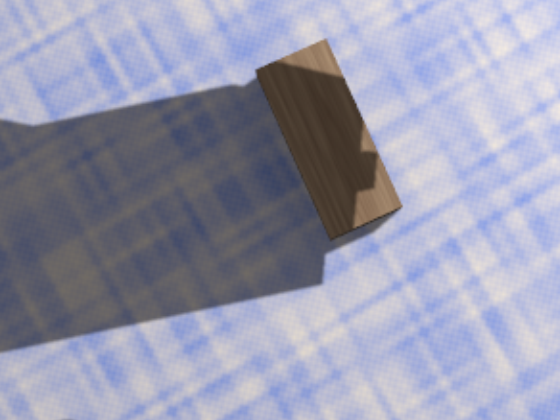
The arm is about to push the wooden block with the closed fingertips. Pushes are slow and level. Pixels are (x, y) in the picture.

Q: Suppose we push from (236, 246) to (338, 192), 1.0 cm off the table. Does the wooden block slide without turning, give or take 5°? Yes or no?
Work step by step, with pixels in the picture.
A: In the picture, it goes mostly right.
The center of mass is at (328, 140).
The push's line passes below the center of mass.
Pushing right, below the center of mass, turns it counterclockwise.
Answer: No
